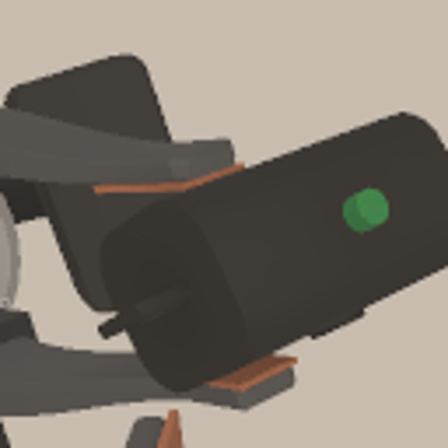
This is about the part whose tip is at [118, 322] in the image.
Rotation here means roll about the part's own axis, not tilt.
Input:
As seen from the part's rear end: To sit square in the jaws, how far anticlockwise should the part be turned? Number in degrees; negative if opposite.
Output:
18

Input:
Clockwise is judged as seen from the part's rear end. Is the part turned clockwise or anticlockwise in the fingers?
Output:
Clockwise

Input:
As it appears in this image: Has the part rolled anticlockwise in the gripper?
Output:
Yes

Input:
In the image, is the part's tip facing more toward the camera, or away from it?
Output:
Toward
